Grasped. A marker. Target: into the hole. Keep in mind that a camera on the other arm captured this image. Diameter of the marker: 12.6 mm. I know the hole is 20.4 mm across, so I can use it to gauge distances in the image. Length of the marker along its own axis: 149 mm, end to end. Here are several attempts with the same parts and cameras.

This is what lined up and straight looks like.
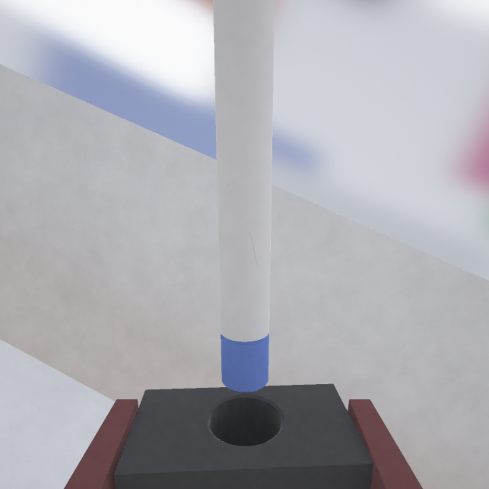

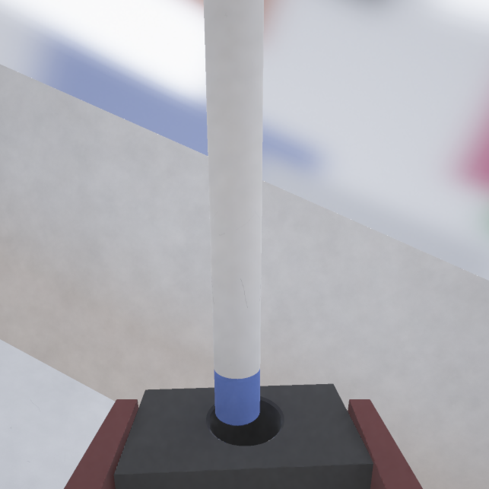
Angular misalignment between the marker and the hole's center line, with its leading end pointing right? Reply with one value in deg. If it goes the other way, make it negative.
0
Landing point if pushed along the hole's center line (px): [237, 413]
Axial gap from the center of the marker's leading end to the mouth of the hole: 0 mm

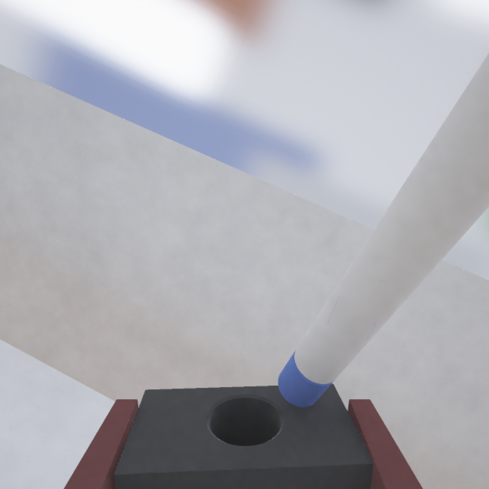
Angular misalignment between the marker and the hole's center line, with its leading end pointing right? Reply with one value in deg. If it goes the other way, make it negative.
-17
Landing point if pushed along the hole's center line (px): [296, 402]
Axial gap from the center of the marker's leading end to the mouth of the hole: 5 mm

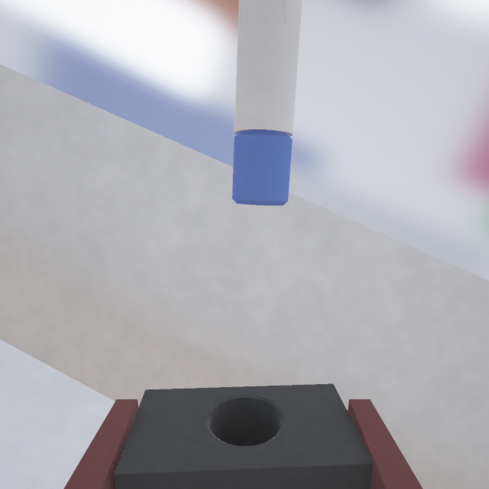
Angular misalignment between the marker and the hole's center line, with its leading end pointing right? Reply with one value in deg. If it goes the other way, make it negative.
-3
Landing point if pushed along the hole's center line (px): [258, 425]
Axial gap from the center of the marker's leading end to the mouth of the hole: 59 mm

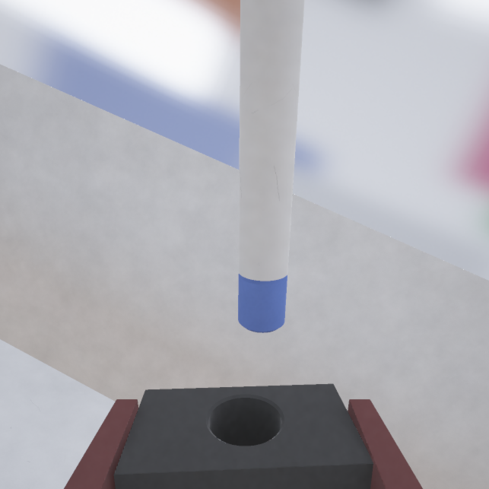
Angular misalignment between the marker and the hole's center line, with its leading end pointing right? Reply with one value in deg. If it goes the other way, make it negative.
-1
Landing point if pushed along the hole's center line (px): [260, 407]
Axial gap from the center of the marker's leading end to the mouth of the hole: 27 mm
